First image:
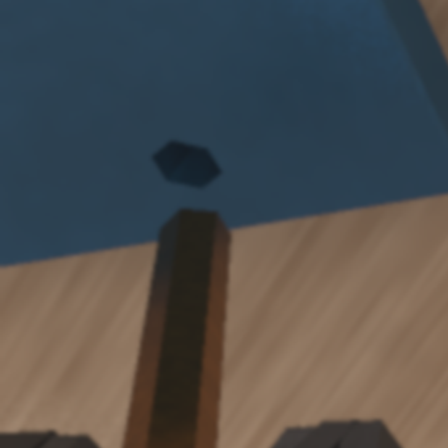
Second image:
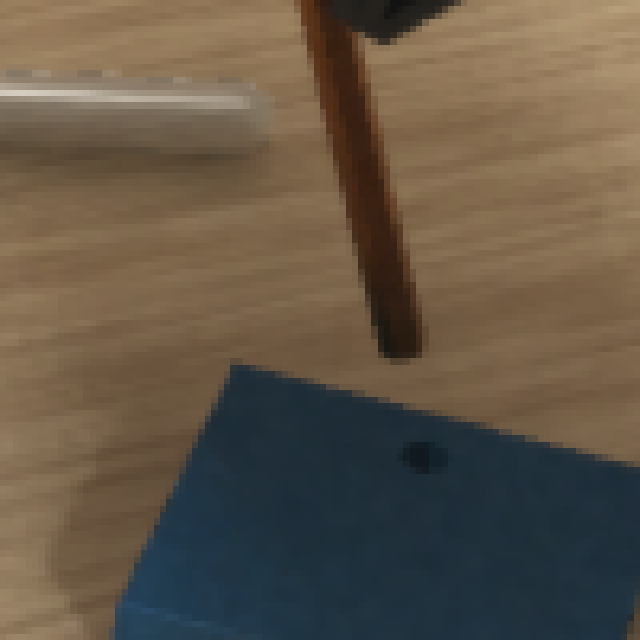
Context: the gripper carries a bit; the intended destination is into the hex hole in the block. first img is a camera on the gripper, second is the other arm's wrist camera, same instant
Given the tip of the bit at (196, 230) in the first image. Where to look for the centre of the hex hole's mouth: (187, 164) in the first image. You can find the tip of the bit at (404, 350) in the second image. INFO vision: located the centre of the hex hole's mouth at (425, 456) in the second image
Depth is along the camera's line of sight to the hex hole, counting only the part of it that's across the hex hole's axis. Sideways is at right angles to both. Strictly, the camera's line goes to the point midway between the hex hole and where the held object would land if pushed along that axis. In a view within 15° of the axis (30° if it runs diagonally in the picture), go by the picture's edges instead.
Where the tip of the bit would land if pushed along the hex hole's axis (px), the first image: (241, 165)
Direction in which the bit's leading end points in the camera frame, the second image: [0.25, 0.75, 0.61]
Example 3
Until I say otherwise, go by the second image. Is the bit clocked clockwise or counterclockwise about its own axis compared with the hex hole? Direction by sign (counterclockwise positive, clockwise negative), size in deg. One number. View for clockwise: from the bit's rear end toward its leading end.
1
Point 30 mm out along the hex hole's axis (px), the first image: (33, 363)
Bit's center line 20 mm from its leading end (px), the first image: (184, 331)
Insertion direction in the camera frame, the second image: [-0.09, 0.76, 0.65]
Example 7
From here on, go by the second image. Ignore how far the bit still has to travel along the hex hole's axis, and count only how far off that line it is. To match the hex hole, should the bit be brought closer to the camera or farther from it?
Closer
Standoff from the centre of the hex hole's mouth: 11.3 mm
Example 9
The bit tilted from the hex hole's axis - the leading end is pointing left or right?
Right
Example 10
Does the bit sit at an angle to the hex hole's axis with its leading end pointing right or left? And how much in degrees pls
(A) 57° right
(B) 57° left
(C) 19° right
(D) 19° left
C
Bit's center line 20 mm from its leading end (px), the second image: (365, 182)
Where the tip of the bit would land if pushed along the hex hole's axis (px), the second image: (386, 440)
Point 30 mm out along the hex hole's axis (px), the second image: (475, 207)
